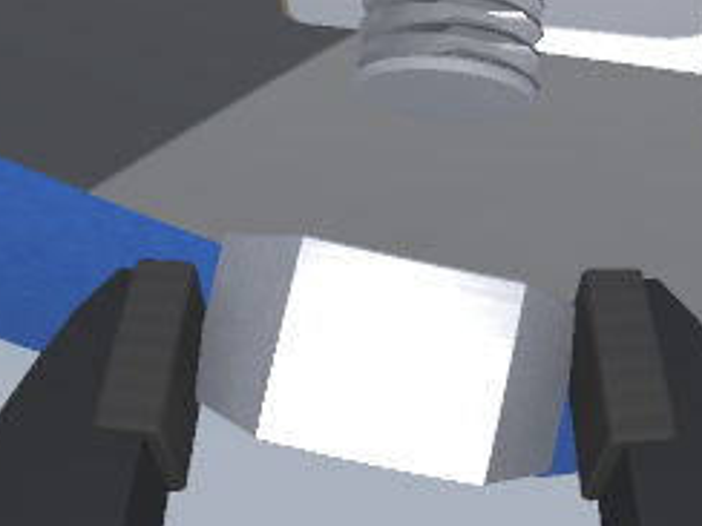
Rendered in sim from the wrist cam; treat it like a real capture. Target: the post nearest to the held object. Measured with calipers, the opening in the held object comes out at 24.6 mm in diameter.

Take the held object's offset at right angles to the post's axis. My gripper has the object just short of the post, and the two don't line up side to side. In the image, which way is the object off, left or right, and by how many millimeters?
Left, 2 mm
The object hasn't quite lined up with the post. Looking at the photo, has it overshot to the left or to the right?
It has overshot to the left.
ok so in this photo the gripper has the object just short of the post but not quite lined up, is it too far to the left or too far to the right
too far to the left
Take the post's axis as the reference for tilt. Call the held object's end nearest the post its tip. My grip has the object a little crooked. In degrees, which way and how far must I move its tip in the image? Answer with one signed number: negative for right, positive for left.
6°
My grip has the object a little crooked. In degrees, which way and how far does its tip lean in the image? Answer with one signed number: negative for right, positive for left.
-6°
